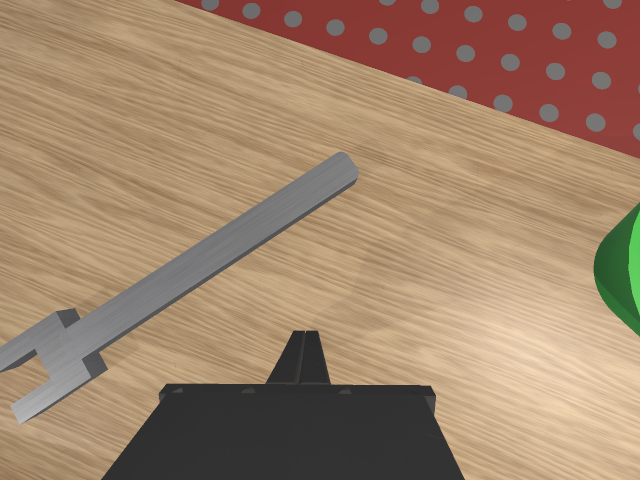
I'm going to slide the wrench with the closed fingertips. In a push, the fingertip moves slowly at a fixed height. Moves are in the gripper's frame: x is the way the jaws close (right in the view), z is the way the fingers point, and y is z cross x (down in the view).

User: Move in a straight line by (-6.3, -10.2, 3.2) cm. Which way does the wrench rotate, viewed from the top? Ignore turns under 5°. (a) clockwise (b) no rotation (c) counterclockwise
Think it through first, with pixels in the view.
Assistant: The push goes from (305, 343) to (200, 153).
In the view, it goes mostly up.
The center of mass is at (172, 282).
The push's line passes right of the center of mass.
Pushing up, right of the center of mass, turns it counterclockwise.
Answer: c
